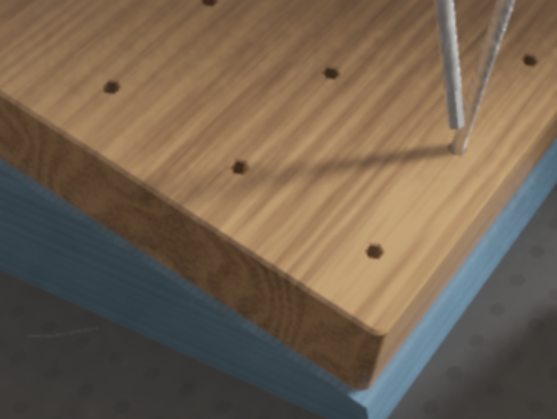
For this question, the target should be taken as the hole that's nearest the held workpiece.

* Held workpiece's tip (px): (455, 125)
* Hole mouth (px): (373, 251)
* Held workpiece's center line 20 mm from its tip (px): (447, 45)
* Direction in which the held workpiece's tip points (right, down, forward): [0.06, 0.79, 0.60]
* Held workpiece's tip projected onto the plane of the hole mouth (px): (421, 232)

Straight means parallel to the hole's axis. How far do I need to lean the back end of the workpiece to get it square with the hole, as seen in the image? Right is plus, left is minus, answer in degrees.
17°

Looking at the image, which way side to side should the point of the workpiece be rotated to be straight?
Left

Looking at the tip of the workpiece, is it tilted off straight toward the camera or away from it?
Toward

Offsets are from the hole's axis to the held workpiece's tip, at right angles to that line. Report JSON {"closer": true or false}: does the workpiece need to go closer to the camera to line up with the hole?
{"closer": true}

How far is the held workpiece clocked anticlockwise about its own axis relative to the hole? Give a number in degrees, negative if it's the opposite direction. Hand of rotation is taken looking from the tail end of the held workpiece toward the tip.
-9
